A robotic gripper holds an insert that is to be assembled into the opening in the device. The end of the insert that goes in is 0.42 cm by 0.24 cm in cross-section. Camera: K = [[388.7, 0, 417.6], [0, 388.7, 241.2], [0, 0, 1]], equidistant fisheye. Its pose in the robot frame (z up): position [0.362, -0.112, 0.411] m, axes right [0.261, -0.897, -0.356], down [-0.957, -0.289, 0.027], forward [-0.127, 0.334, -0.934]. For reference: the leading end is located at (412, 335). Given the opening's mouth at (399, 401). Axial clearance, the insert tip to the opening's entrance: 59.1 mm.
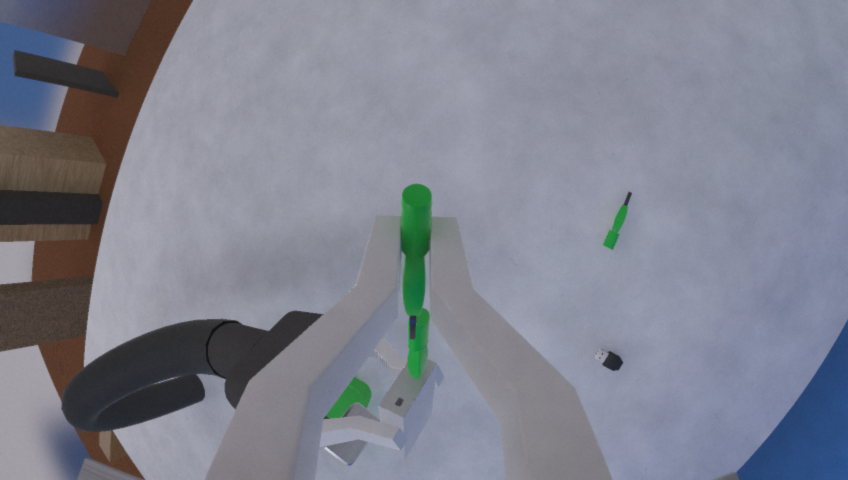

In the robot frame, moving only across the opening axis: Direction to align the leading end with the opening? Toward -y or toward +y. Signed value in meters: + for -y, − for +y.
-0.0065
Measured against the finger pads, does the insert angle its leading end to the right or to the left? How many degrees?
0.4° left
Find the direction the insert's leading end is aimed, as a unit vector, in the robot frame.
[-0.83, 0.01, -0.56]
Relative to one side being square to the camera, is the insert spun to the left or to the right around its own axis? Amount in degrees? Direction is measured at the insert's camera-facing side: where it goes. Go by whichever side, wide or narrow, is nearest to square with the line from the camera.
Hard to tell from this view: probably between 15.0° left and 17.0° right. A closer look or another angle would help.
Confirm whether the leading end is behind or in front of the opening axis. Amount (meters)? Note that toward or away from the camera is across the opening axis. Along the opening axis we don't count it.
0.0029 m in front
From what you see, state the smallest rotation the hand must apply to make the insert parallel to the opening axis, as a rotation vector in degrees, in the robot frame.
[0, 1, 1]
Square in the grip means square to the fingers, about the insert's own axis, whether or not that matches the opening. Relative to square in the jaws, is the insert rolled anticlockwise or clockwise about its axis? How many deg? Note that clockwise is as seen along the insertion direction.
Can't tell exactly from this view: somewhere between 17.0° clockwise and 15.0° anticlockwise. I'd look again from closer, or from another side.
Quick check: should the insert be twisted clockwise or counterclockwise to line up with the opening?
clockwise
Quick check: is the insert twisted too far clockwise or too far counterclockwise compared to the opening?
counterclockwise
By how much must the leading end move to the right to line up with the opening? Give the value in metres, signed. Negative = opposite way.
-0.0058
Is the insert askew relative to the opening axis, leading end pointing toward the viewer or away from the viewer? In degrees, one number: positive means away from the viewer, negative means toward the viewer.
1.0
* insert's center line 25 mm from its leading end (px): (413, 289)
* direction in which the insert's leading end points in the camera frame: [-0.03, 0.77, 0.63]
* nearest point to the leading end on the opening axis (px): (397, 329)
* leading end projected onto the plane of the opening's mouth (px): (411, 406)
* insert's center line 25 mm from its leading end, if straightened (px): (413, 288)
